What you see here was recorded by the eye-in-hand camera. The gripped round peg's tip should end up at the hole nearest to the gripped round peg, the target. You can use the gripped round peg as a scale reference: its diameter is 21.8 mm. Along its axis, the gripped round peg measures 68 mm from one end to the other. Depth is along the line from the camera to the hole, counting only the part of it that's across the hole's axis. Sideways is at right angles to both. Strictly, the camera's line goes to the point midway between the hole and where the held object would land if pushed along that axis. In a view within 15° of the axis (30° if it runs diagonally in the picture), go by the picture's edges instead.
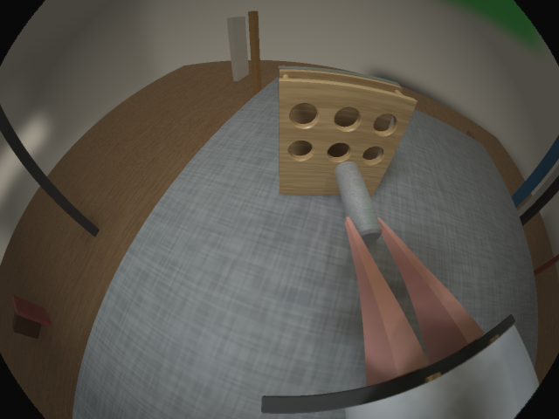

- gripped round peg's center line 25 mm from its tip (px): [353, 190]
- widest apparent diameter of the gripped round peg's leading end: 20 px
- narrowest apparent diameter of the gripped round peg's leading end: 14 px
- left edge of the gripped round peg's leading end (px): [336, 172]
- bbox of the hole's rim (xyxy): [327, 143, 350, 161]
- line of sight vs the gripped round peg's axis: 47 deg
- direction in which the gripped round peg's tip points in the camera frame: [-0.04, -0.82, 0.57]
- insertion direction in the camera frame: [0.01, -0.82, 0.57]
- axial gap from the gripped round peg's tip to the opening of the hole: 2.09 cm
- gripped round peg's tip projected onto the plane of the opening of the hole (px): [340, 153]
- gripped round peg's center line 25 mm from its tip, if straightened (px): [352, 191]
